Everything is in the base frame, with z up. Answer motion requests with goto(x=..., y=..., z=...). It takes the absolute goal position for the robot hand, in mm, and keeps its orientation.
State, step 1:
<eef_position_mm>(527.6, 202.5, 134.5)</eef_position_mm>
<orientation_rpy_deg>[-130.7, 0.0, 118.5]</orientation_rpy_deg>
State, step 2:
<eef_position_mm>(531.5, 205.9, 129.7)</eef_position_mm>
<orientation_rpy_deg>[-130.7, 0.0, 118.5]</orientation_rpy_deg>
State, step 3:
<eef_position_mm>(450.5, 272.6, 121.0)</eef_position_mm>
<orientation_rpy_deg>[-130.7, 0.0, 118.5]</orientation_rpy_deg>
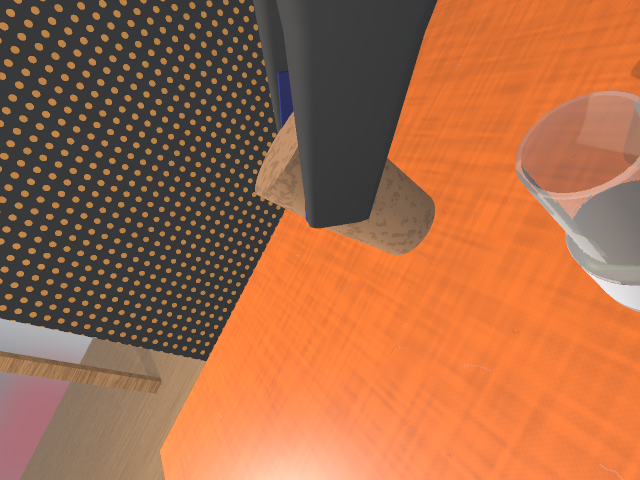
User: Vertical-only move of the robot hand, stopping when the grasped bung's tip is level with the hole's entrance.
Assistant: goto(x=450.5, y=272.6, z=115.4)
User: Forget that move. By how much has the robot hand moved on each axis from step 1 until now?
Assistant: (-77.1, 70.1, -13.5)
